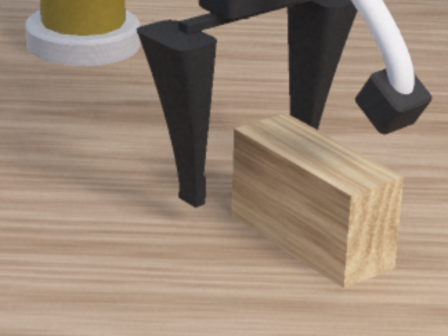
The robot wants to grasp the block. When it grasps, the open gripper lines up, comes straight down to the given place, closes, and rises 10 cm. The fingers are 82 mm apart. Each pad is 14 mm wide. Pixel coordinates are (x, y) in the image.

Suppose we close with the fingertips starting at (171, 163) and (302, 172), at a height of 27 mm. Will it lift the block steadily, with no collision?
No.
